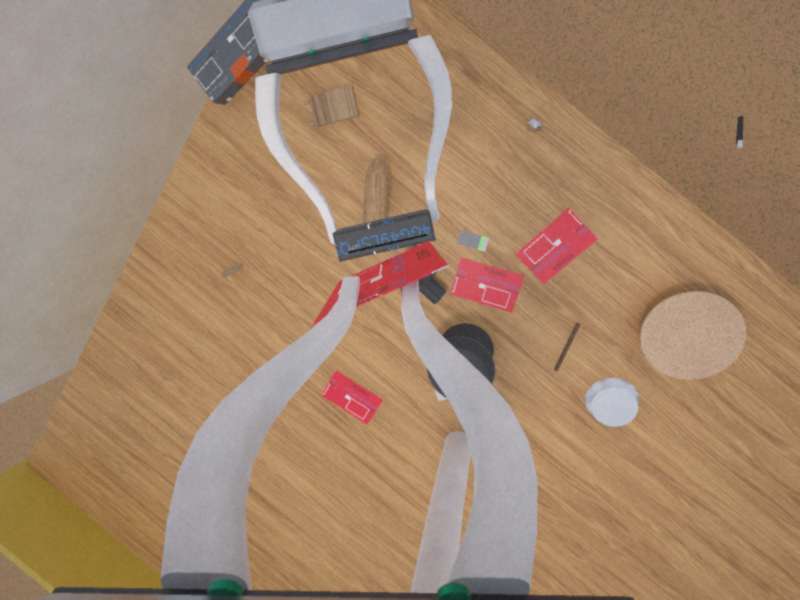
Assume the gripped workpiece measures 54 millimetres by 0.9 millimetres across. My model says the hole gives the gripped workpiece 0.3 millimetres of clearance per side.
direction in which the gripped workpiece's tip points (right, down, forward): [-0.03, -0.21, 0.98]
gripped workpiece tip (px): [384, 261]
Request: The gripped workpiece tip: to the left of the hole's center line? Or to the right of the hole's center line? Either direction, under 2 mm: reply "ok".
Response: ok
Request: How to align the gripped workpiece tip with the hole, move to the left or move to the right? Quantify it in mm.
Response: 0.3 mm left
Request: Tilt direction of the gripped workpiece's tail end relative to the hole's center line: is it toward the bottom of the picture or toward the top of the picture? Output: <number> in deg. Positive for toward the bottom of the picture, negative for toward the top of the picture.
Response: -0.9
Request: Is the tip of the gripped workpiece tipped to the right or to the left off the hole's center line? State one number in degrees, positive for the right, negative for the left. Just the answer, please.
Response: -1.5
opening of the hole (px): [387, 243]
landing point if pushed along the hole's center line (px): [387, 247]
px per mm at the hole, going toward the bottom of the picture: 1.5
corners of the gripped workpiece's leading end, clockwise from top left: [341, 280], [426, 241], [427, 243], [342, 281]
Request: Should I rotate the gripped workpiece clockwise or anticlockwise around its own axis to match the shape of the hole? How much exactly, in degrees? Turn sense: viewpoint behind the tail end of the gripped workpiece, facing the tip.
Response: 11.6 deg clockwise
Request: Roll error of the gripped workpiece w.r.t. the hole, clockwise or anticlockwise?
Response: anticlockwise
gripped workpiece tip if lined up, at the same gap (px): [383, 256]
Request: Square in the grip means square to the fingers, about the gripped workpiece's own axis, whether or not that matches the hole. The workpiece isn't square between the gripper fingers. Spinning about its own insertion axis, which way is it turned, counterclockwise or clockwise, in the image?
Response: counterclockwise
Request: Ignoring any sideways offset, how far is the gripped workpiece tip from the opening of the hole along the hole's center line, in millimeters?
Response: Unclear from nearly end-on: roughly 37 to 69 mm. A look from the side would settle it.
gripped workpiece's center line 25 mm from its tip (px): [383, 268]
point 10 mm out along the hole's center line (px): [386, 245]
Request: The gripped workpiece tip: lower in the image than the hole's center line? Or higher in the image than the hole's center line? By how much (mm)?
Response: 2.8 mm lower
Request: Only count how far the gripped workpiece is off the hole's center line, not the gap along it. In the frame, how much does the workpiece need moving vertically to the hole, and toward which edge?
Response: 2.8 mm, toward the top edge
